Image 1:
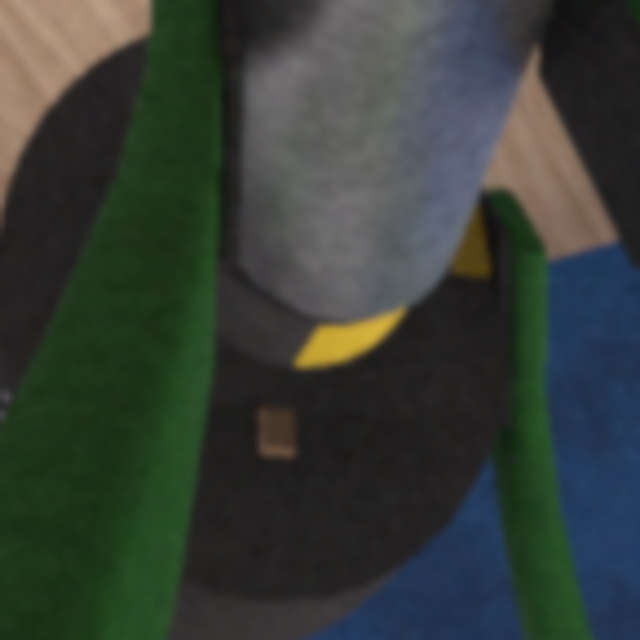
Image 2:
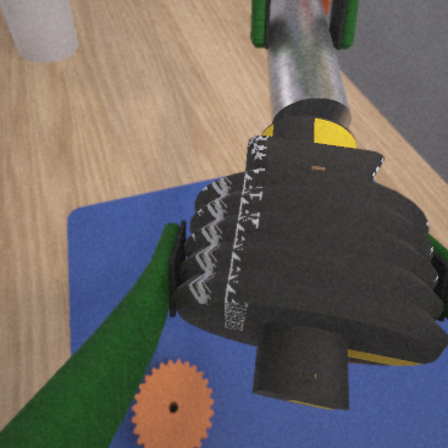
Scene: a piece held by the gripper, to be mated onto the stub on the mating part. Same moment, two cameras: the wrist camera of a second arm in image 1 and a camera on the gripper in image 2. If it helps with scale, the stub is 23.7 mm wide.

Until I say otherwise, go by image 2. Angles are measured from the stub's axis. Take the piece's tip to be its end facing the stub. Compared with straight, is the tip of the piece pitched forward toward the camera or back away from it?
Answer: The tip is pitched back away from the camera.
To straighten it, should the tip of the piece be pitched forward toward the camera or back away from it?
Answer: The tip should be pitched forward toward the camera.
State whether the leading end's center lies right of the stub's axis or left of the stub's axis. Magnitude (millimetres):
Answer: 2.2 mm left
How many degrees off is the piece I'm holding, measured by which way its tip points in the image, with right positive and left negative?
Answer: 9°
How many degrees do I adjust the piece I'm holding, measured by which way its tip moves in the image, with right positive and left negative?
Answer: -9°
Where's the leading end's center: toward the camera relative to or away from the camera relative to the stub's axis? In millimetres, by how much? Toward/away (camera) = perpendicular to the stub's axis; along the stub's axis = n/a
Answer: 3.4 mm away
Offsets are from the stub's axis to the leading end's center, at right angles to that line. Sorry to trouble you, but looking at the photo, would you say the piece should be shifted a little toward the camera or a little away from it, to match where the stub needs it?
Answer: toward
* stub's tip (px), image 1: [335, 177]
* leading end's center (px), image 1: [313, 159]
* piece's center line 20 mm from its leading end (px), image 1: [267, 244]
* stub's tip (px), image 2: [311, 124]
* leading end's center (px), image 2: [306, 145]
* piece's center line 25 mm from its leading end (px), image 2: [303, 223]
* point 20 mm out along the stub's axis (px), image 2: [320, 183]
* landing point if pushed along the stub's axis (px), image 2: [304, 131]
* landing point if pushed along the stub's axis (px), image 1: [318, 135]
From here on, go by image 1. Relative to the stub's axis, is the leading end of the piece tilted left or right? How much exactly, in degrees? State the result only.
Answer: 9° right
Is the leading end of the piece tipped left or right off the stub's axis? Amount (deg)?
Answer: 9° right
